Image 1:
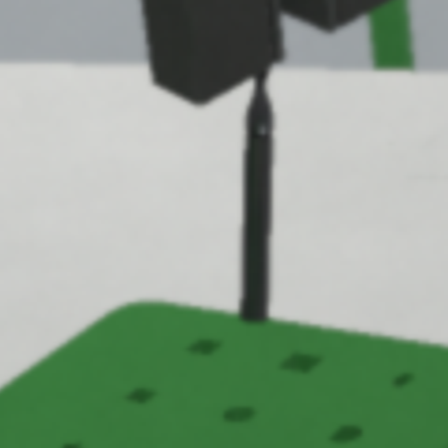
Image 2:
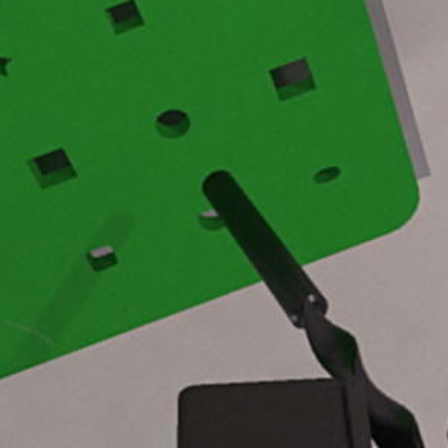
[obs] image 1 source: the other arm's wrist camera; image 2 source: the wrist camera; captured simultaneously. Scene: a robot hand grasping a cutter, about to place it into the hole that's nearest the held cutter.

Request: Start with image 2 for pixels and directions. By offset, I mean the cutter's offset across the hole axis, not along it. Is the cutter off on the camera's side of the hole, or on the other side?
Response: the other side
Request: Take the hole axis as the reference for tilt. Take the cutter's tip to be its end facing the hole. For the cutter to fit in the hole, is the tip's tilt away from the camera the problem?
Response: Yes
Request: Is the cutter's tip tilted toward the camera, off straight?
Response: No.
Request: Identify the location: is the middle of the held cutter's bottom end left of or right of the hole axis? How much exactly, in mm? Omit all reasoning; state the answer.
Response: 3.6 mm right
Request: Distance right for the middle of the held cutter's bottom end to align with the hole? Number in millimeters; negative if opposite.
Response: -3.6
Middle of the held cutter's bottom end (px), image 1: (254, 320)
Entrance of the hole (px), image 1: (239, 414)
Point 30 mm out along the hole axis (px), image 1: (211, 199)
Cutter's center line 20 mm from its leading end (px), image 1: (258, 167)
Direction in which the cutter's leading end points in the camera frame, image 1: [-0.02, 0.99, 0.14]
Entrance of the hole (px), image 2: (172, 124)
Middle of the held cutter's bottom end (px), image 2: (216, 183)
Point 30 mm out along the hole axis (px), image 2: (202, 290)
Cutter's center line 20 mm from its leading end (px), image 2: (291, 287)
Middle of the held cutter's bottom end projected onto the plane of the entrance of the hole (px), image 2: (203, 126)
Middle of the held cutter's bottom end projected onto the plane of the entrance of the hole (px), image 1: (264, 404)
